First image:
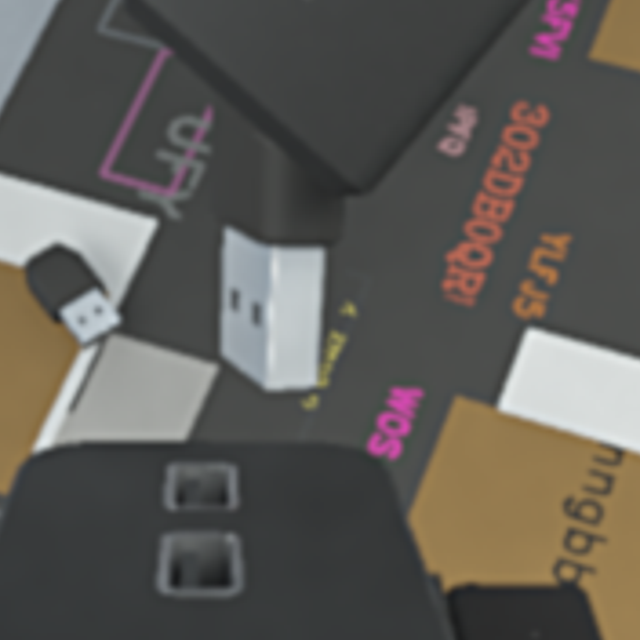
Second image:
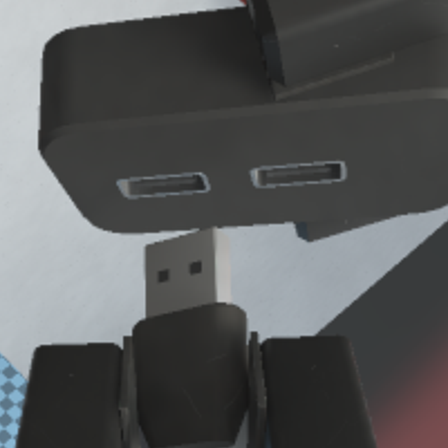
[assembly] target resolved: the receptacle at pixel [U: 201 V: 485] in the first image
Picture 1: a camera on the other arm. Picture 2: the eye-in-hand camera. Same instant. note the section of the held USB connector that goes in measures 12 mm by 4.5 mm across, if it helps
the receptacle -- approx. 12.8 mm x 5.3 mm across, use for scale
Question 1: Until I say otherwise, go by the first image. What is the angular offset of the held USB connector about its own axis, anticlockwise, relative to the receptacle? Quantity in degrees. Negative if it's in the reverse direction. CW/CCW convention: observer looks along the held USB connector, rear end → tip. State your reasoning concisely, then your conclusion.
Across its tip, its midline runs from [243, 373] to [291, 369]
Matched to the receptacle, that would run from [241, 370] to [293, 372]
So it's rolled about 19° anticlockwise
Answer: 19
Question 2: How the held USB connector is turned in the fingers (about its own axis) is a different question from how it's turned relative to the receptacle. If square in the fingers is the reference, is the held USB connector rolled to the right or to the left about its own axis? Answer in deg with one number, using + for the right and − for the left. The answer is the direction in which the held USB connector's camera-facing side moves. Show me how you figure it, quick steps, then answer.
Across its tip, its midline runs from [243, 373] to [291, 369]
Square in the fingers, that would run from [242, 369] to [293, 373]
So it's rolled about 29° to the right
Answer: 29
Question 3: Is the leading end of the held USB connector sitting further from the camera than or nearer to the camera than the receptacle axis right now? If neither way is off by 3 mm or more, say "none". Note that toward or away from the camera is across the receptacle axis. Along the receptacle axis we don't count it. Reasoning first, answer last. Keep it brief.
The first image: tip at [267, 371], receptacle at [201, 485]
The second image: tip at [186, 240], receptacle at [163, 185]
Let g be the gap along the axis, d the offset away from the first image's camera, and s the offset to the right in the first image
s ≈ 5.8 mm
In the first image it looks 9.9 mm out along the axis: 0.96 g + 0.3 d - 0.01 s = 9.9
In the second image it looks 3.5 mm across the axis (right is positive): -0.98 d - 0.2 s = 3.5
Solving: g = 11.9 mm, d = -4.8 mm
Answer: nearer
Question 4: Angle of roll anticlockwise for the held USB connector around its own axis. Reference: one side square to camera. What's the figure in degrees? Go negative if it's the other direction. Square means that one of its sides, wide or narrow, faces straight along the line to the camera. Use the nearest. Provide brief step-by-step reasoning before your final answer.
Across its tip, its midline runs from [243, 373] to [291, 369]
Square to the camera, that would run from [241, 370] to [293, 372]
So it's rolled about 22° anticlockwise
Answer: 22
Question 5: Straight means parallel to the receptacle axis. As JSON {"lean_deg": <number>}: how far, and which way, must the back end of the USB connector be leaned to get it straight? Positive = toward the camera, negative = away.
{"lean_deg": -2}
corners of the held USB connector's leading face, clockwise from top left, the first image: [220, 355], [266, 352], [317, 388], [267, 392]
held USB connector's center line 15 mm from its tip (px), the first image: [275, 192]
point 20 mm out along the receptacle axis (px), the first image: [202, 266]
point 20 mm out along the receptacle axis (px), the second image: [161, 307]
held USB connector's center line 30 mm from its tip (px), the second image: [191, 440]
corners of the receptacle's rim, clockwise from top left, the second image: [119, 181], [201, 174], [206, 189], [128, 196]
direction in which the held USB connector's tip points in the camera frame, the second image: [-0.02, -0.98, 0.22]
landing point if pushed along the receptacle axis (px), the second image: [187, 165]
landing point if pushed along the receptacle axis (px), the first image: [264, 502]
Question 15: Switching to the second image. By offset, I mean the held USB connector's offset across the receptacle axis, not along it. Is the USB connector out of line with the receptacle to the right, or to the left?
right
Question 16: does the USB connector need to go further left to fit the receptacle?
yes
